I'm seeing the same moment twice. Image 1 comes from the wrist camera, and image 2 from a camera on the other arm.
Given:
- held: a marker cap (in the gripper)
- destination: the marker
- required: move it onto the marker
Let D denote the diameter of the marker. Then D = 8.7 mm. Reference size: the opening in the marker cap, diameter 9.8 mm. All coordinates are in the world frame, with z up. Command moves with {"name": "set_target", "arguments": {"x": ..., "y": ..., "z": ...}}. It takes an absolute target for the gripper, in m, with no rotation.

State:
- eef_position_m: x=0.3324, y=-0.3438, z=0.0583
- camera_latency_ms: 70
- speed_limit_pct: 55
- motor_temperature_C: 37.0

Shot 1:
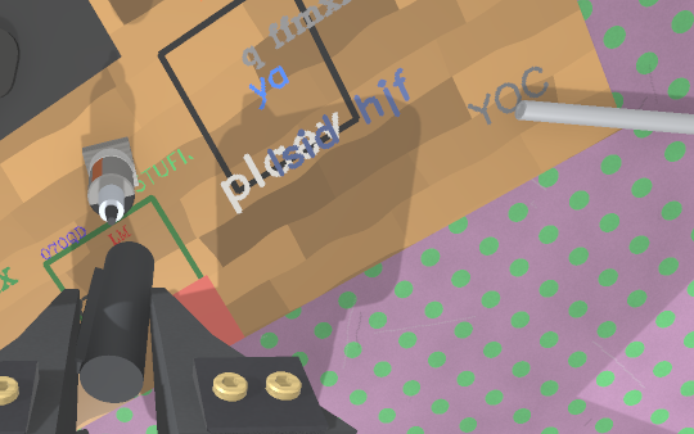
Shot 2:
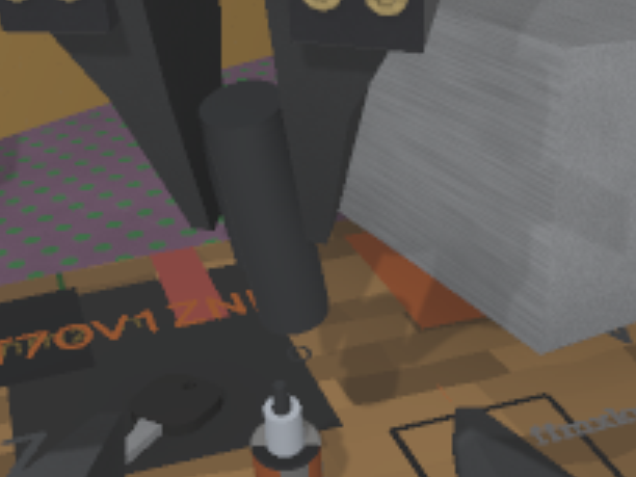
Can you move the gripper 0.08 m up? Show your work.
Now at x=0.3324, y=-0.3438, z=0.0583
Move by x=0.0000, y=0.0000, z=0.0800
x: 0.3324 + 0.0000 = 0.3324
y: -0.3438 + 0.0000 = -0.3438
z: 0.0583 + 0.0800 = 0.1383
=> {"name": "set_target", "arguments": {"x": 0.3324, "y": -0.3438, "z": 0.1383}}
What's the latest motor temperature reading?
37.0 C
